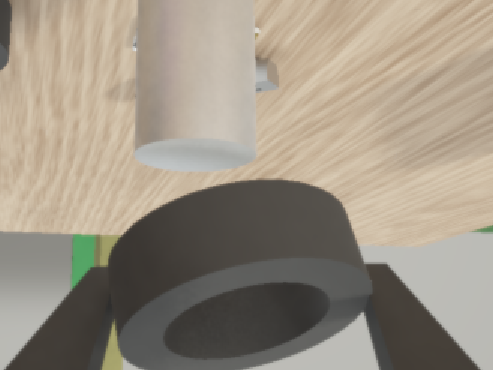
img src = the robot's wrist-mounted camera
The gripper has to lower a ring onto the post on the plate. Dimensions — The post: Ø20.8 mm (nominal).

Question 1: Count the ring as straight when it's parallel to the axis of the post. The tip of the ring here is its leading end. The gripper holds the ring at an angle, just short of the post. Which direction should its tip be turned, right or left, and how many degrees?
Right, 11 degrees
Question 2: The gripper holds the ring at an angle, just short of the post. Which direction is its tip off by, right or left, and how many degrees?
Left, 11 degrees
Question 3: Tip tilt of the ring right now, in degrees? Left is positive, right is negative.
+11°
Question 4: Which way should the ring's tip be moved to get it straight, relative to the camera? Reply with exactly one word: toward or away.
toward
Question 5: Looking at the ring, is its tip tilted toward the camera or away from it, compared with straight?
away
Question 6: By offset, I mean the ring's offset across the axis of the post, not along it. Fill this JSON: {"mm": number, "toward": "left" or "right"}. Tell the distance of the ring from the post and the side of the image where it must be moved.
{"mm": 5.6, "toward": "left"}
